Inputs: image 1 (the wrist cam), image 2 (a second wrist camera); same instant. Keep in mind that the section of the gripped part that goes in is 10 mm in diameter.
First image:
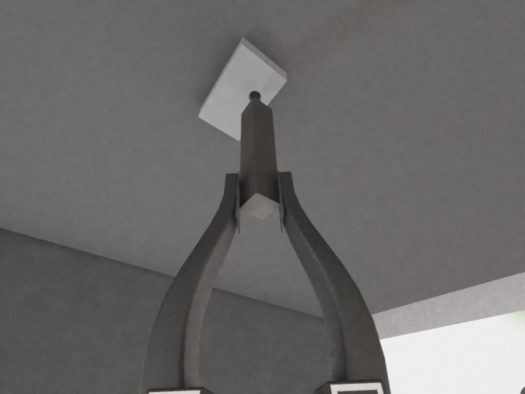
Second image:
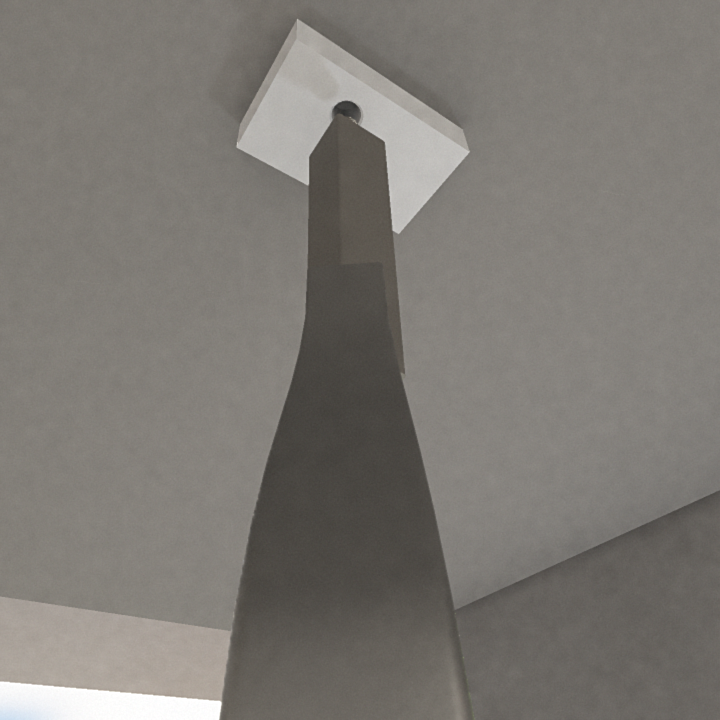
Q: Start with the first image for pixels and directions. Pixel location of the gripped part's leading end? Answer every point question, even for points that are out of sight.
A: [256, 103]
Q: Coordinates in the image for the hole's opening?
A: [254, 97]
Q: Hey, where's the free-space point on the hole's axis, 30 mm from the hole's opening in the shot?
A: [254, 113]
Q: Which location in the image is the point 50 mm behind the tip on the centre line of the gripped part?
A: [257, 133]
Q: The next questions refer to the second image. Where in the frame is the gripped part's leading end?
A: [346, 128]
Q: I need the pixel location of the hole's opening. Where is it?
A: [346, 116]
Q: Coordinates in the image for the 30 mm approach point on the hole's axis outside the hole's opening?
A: [349, 157]
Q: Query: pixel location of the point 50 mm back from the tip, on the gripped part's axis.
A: [348, 202]
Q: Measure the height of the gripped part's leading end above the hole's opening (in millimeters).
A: 12.4 mm
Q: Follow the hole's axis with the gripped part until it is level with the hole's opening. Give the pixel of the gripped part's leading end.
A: [345, 112]
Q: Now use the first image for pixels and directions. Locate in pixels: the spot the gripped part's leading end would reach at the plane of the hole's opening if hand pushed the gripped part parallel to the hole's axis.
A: [256, 96]
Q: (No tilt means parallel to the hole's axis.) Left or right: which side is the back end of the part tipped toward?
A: Right
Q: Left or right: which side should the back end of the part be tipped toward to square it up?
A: Left
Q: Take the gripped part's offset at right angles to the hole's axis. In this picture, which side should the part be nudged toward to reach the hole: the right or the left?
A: It should be nudged toward the left.
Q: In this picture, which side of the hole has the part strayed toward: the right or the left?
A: It has strayed toward the right.
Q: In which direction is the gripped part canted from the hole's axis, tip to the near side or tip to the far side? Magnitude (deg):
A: far side, 1°
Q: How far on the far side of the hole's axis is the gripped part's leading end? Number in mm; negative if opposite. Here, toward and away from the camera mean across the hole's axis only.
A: -0.5
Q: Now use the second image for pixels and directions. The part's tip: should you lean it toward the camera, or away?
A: toward
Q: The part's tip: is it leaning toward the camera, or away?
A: away
